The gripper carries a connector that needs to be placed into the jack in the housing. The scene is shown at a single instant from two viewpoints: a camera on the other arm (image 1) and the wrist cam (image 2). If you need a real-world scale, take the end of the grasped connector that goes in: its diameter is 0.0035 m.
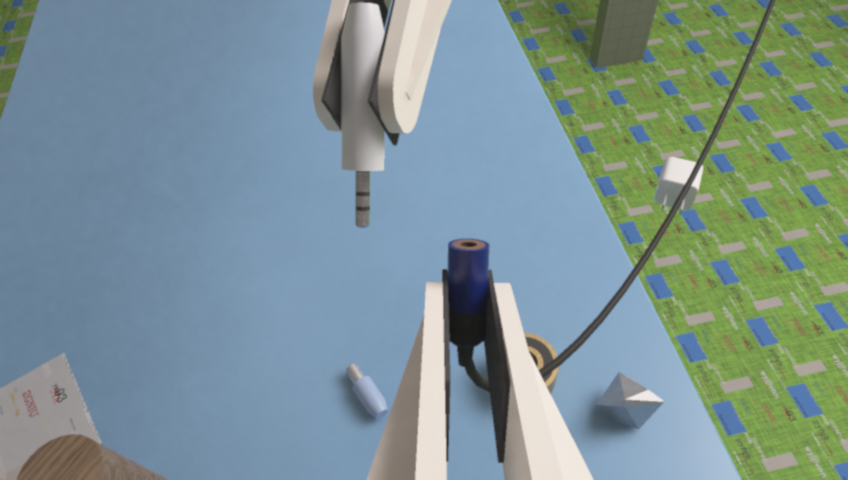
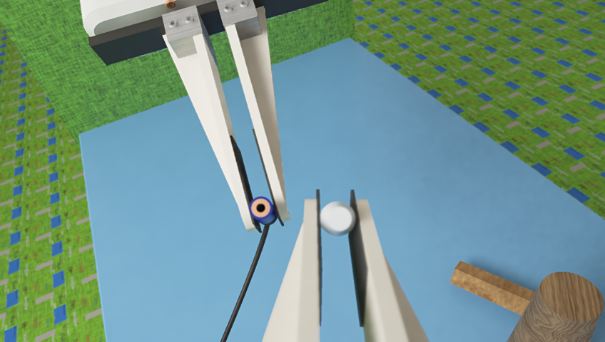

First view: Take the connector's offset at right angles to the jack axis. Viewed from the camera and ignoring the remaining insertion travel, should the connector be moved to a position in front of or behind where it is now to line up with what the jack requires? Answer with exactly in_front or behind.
in_front
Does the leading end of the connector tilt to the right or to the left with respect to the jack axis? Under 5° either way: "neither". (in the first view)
neither
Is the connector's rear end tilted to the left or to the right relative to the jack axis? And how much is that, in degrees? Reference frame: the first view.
1° right
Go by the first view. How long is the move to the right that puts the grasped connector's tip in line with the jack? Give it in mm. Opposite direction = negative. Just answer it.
25
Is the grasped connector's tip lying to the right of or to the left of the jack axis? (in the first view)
left
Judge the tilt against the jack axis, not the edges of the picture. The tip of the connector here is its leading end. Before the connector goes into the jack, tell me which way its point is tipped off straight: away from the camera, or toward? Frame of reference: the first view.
Toward
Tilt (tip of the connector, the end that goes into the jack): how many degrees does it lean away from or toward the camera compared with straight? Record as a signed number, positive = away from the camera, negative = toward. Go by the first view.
-7°
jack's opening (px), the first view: (468, 244)
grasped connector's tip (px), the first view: (362, 226)
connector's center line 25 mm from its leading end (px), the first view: (363, 122)
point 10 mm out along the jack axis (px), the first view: (470, 201)
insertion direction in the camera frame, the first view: [-0.01, 0.95, 0.30]
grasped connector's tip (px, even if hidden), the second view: (330, 218)
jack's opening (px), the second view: (260, 207)
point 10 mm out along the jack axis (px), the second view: (257, 204)
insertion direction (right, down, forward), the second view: [0.04, 0.22, 0.97]
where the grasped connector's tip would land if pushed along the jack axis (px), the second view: (330, 218)
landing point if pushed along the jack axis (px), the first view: (362, 227)
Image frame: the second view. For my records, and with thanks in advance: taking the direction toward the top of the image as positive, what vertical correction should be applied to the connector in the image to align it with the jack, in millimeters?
+4 mm
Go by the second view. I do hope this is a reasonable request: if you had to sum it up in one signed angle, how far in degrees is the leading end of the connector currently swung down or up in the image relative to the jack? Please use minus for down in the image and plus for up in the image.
+7°
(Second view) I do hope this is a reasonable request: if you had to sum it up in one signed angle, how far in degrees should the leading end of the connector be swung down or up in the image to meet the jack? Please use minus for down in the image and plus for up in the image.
-7°
